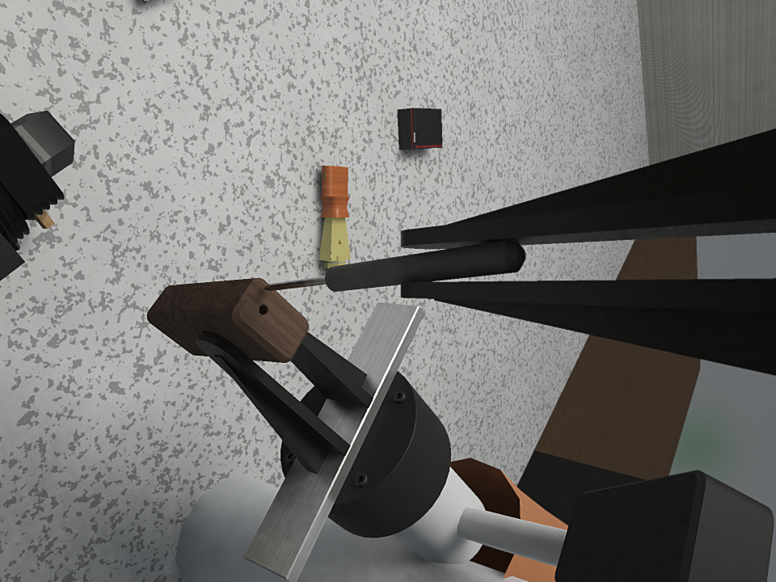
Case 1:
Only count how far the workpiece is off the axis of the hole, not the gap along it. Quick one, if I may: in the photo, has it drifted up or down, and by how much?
Up, 6 mm
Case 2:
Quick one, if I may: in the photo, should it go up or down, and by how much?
Down, 6 mm
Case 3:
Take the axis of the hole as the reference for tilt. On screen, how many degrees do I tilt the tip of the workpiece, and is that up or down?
2°, up
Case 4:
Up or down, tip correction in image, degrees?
Up 2°
